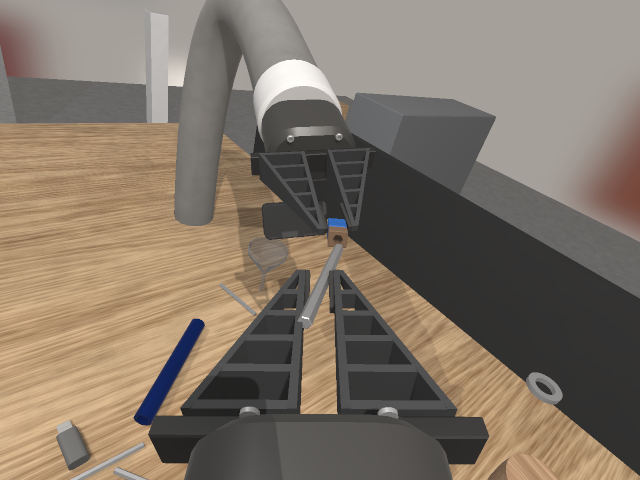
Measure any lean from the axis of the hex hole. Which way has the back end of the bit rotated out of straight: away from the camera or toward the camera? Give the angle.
Toward the camera, 3°
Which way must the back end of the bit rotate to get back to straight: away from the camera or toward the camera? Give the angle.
Away from the camera, 3°
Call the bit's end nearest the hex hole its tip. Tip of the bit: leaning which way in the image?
Right
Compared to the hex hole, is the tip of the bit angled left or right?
Right.
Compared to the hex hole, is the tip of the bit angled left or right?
Right.
